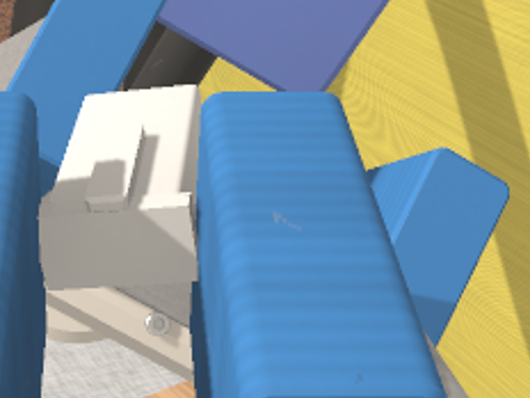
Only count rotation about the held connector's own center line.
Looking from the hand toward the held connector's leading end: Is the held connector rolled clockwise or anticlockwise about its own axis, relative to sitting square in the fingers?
anticlockwise

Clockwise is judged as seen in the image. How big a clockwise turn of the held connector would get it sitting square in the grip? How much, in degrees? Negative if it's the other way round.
10
